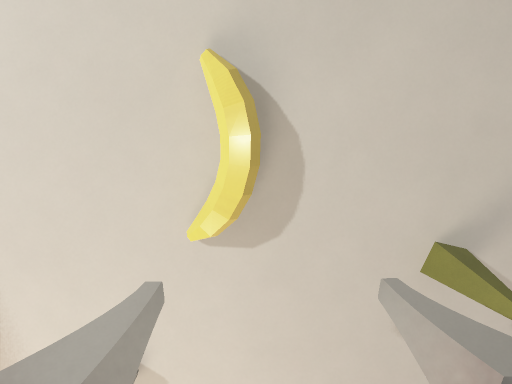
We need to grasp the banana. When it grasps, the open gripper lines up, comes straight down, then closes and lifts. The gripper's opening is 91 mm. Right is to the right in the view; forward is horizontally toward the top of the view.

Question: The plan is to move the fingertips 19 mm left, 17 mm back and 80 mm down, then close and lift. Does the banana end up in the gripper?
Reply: No.

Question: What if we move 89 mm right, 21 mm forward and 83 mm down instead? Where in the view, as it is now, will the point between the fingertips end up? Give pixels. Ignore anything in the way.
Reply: [380, 188]

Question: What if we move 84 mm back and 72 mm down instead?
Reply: [262, 317]

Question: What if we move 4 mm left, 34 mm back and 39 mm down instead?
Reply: [259, 294]

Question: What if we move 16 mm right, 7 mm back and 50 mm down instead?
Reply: [289, 245]

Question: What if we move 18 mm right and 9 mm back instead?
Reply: [314, 306]

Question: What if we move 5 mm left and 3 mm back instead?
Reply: [260, 296]

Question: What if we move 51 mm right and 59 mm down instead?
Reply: [339, 228]

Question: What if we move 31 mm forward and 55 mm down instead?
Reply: [265, 186]
